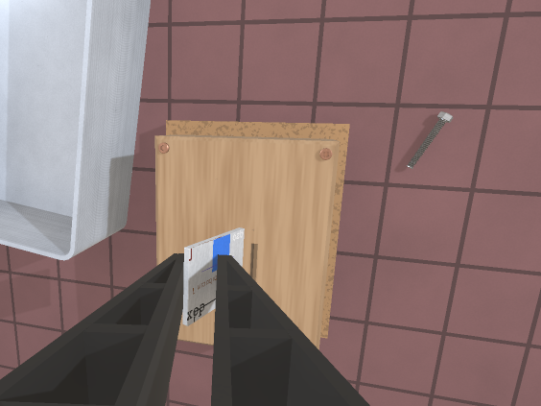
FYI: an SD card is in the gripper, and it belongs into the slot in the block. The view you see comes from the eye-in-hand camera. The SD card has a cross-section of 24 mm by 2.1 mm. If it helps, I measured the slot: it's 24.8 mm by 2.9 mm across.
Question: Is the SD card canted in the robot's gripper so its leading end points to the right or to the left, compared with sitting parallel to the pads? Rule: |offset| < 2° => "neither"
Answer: Right
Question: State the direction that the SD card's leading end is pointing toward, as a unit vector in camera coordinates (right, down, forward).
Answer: [0.56, -0.14, 0.82]
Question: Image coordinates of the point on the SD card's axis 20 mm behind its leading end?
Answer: (209, 275)
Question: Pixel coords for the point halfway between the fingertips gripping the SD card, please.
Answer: (202, 270)
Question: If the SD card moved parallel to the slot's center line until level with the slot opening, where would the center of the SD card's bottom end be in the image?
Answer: (254, 229)
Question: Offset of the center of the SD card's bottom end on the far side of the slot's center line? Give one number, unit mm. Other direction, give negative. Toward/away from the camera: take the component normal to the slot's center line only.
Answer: -18.8
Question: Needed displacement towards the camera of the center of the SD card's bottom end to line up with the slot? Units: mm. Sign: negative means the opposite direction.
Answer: -18.8
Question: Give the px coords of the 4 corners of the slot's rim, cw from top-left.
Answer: (251, 243), (257, 244), (255, 292), (249, 291)
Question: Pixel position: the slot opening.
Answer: (253, 268)
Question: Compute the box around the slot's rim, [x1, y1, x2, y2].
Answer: [249, 243, 257, 292]
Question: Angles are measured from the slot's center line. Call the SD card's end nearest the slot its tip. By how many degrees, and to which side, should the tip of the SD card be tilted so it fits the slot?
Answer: 21° to the left
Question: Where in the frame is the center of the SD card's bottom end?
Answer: (240, 259)
